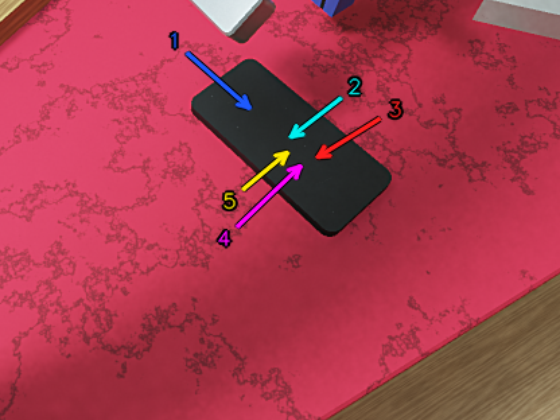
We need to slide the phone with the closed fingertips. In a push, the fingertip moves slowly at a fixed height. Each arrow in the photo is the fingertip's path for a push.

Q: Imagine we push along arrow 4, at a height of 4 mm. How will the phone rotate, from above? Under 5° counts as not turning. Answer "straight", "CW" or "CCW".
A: CCW
